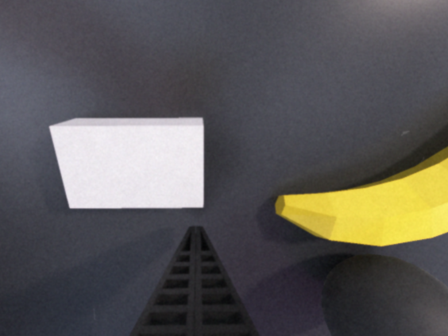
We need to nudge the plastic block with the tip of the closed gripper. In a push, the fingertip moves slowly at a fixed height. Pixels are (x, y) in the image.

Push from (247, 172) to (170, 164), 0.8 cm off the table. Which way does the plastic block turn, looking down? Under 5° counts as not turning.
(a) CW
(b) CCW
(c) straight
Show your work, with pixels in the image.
In the image, it goes mostly left.
The center of mass is at (138, 161).
The push's line passes through the center of mass.
Pushing left, through the center of mass, slides it with almost no turn.
Answer: c
